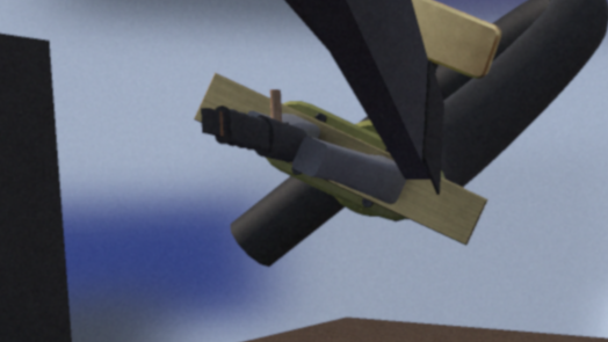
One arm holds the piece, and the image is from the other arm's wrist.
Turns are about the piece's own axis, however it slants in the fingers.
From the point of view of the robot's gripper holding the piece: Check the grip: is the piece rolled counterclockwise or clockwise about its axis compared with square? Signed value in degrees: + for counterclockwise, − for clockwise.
-26.8
